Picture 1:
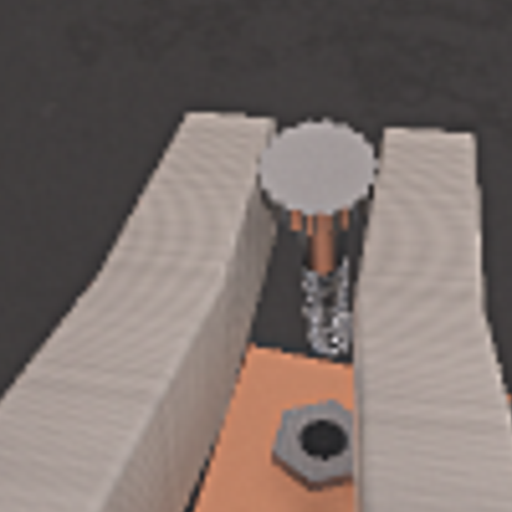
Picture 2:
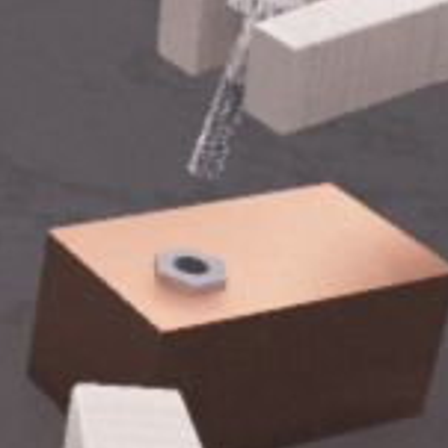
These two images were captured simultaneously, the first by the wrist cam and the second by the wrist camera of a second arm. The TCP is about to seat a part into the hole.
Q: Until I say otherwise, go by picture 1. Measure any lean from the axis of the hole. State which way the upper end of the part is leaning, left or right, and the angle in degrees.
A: Left, 3.9 degrees
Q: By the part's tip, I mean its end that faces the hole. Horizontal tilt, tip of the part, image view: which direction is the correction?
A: Left
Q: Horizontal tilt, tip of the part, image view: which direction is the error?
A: Right
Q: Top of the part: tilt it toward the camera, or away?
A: Away
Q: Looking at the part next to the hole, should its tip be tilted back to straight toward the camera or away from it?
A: Its tip should be tilted back toward the camera.
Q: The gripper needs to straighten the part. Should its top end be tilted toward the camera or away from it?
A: away
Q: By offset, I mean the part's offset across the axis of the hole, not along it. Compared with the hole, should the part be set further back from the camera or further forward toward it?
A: Further forward
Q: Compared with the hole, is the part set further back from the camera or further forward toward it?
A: Further back
